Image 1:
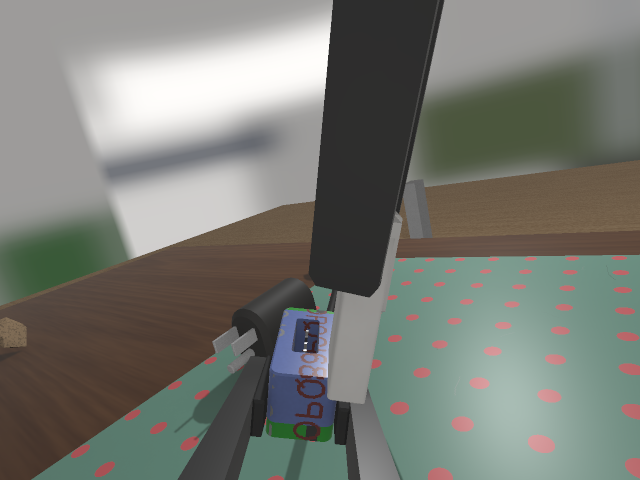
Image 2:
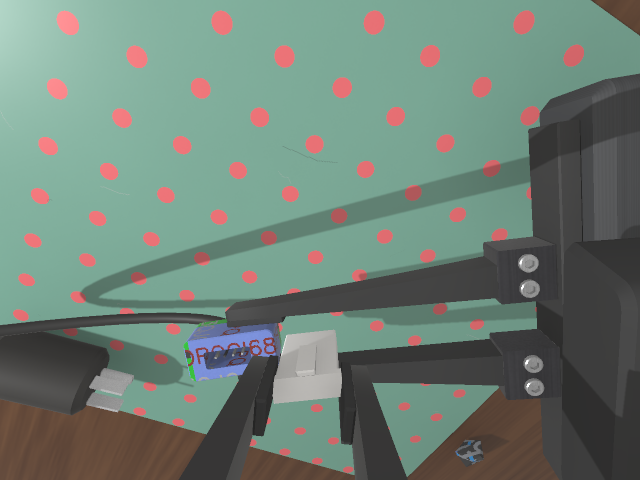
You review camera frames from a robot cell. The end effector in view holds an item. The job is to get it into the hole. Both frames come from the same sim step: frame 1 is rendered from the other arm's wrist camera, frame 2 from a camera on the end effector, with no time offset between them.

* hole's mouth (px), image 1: (306, 334)
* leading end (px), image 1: (344, 373)
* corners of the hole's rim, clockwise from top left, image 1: (296, 318), (319, 320), (318, 354), (291, 351)
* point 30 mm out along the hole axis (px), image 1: (318, 215)
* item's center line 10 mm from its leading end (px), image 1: (353, 316)
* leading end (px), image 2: (311, 340)
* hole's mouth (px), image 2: (227, 358)
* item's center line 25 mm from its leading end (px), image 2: (307, 383)
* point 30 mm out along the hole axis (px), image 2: (202, 414)
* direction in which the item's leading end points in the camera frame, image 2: [0.02, -0.14, 0.99]
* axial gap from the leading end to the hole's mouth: 11.1 mm
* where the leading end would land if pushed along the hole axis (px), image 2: (311, 325)
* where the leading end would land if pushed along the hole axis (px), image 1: (337, 428)
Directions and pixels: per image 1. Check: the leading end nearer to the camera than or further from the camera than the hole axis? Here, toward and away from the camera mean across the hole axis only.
nearer
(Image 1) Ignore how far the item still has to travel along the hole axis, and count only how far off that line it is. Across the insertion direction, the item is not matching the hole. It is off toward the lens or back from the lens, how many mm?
Toward the lens, 29.0 mm.
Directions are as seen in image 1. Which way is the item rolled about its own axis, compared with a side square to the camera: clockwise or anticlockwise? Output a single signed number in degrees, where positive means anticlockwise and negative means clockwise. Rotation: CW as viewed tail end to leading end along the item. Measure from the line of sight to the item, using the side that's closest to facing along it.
+7
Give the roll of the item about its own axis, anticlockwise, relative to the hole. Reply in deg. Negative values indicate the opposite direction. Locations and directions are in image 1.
-1
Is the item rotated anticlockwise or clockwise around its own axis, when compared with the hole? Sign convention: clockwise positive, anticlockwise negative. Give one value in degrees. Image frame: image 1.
+1
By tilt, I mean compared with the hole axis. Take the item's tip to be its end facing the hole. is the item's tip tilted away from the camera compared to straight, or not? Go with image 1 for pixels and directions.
no
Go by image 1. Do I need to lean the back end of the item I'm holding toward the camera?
Yes.
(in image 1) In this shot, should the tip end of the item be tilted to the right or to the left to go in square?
It should be tilted to the right.
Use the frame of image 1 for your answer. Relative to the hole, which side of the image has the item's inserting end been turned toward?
Left
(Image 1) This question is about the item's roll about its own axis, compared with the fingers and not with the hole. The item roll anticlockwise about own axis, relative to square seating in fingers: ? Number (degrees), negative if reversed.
+12
